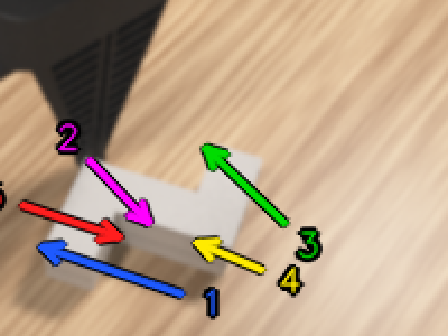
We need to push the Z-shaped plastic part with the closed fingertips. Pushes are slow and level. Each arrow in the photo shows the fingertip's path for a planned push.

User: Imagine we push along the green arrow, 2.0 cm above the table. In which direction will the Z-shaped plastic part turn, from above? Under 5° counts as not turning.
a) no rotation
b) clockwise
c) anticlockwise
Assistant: c
